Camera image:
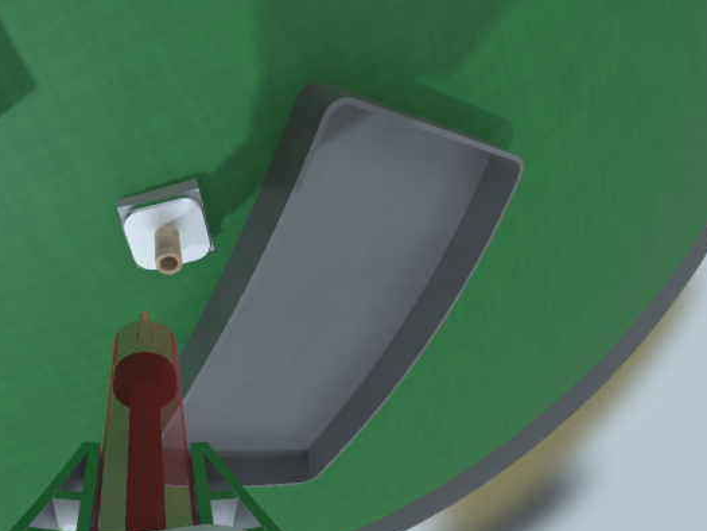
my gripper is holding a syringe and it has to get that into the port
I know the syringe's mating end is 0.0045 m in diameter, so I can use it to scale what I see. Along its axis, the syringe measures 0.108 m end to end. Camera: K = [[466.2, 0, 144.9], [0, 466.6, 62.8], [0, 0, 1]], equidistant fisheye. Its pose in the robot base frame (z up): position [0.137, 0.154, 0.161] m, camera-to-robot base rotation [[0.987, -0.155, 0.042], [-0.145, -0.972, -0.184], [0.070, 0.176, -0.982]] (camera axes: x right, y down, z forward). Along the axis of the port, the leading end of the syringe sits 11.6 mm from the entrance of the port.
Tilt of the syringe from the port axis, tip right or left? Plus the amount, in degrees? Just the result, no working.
Left, 1°

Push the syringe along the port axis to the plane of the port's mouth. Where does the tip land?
(144, 294)

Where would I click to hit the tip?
(144, 315)

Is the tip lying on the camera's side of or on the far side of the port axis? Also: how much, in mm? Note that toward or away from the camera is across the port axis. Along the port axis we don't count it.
Far side, 13 mm

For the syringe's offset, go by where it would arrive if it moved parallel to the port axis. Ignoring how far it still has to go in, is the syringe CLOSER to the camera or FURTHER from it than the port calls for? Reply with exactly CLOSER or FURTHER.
FURTHER

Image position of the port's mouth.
(168, 263)

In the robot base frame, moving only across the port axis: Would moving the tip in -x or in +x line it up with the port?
+x

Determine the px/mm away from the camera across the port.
2.4

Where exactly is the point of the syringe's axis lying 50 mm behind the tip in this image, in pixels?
(145, 416)

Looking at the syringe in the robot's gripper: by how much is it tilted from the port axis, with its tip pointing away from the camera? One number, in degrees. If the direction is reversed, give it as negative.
11

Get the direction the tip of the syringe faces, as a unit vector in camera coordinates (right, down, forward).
[0.00, 0.00, 1.00]

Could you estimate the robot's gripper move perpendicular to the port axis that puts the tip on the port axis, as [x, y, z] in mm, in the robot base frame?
[10.0, 12.3, 0.8]

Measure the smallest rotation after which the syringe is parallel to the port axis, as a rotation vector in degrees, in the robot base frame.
[11, -2, 1]

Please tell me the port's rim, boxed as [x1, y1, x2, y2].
[160, 256, 177, 270]
